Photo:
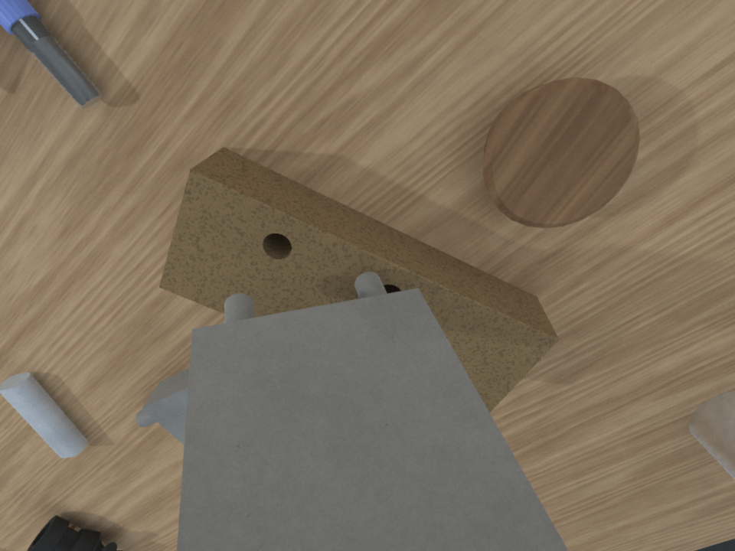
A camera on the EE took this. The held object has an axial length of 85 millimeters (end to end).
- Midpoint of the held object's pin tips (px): (304, 291)
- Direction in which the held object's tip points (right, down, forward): [-0.27, -0.60, 0.75]
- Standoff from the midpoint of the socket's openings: 8.5 mm
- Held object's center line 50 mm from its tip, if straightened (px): (257, 426)

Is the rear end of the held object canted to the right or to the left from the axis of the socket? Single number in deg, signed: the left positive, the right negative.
-21

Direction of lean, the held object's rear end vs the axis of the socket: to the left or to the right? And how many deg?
Right, 21°

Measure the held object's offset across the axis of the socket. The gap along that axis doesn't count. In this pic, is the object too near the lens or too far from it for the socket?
Too far

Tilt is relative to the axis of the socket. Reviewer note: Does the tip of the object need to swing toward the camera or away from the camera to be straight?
The tip needs to swing 2° away from the camera.

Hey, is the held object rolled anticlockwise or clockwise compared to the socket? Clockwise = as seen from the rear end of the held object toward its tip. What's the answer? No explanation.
Anticlockwise
